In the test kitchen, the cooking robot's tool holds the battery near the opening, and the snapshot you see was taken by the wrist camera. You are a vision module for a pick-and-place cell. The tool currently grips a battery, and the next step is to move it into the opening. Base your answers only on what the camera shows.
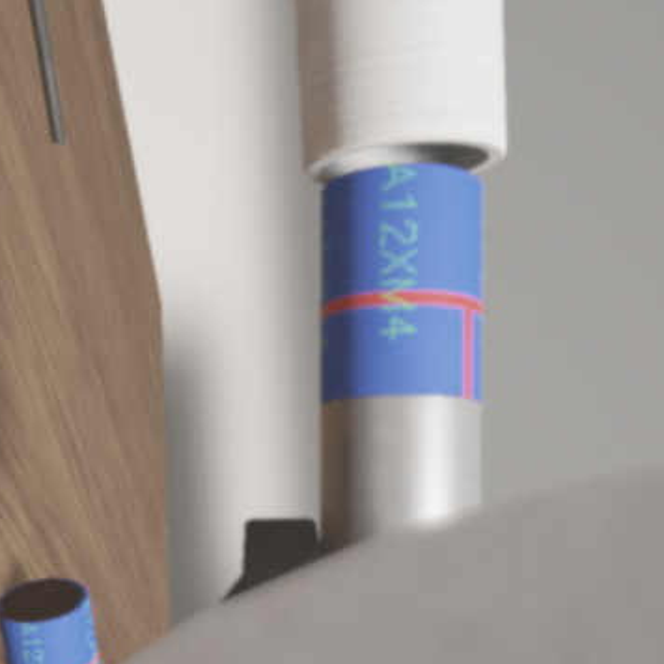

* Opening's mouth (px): [403, 166]
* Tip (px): [400, 189]
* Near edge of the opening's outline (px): [402, 144]
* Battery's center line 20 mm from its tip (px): [399, 342]
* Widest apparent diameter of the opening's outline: 171 px
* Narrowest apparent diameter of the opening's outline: 40 px
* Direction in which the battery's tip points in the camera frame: [0.00, -1.00, -0.03]
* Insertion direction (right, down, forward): [-0.06, -0.99, -0.13]
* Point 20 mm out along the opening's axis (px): [410, 325]
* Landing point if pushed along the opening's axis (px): [399, 172]
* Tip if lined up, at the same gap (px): [404, 183]
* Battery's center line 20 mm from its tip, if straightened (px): [407, 344]
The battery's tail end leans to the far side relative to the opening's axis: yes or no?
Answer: No
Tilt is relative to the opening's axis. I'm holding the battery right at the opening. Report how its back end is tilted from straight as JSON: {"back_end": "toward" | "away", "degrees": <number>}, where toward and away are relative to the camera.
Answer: {"back_end": "toward", "degrees": 6}
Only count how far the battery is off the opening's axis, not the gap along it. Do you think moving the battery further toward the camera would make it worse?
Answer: No
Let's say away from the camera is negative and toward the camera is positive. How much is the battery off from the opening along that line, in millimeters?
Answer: -3.1 mm
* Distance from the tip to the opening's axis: 3.1 mm
